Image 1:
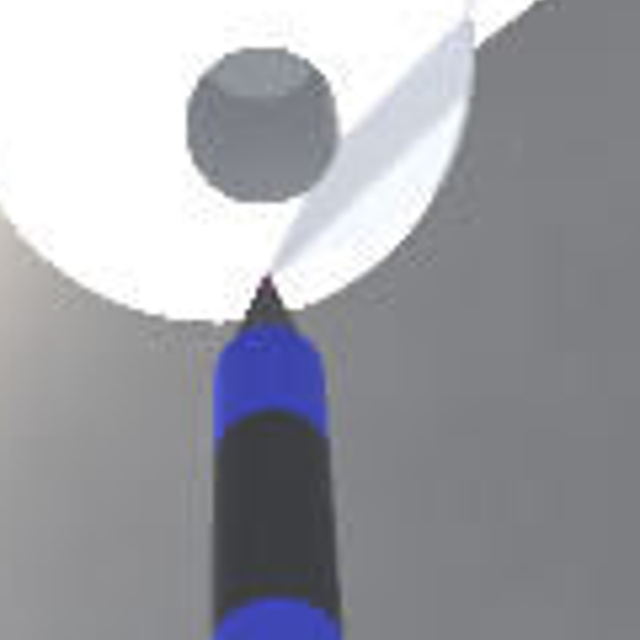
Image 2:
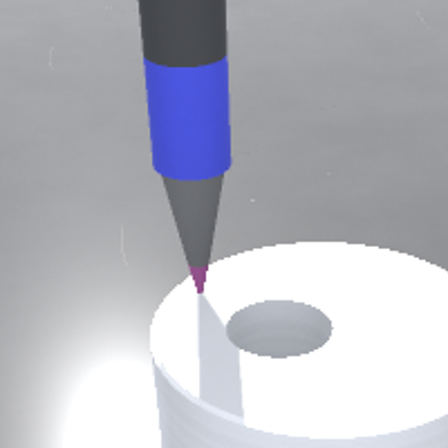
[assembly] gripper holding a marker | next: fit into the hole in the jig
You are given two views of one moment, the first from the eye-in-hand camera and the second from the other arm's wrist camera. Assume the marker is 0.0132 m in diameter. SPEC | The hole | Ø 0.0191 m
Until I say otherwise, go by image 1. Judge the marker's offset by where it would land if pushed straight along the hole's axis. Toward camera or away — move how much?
18.9 mm toward the camera.
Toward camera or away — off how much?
18.9 mm away from the camera.
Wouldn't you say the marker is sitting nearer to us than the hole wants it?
No
